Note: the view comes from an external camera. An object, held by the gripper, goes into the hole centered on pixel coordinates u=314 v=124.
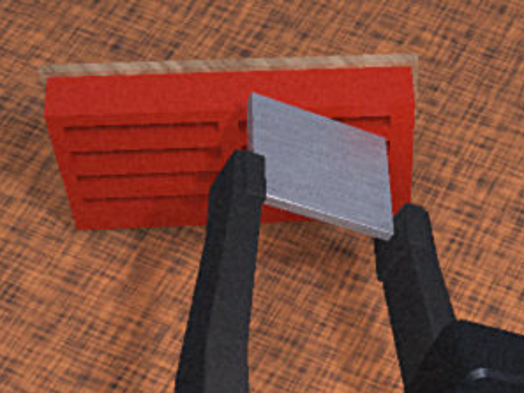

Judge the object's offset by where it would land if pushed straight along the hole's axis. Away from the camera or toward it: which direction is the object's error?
Toward the camera.
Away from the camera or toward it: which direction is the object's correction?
Away from the camera.
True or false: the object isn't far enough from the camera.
True
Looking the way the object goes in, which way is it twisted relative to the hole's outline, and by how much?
Clockwise, 29°
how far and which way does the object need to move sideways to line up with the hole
1.2 mm left
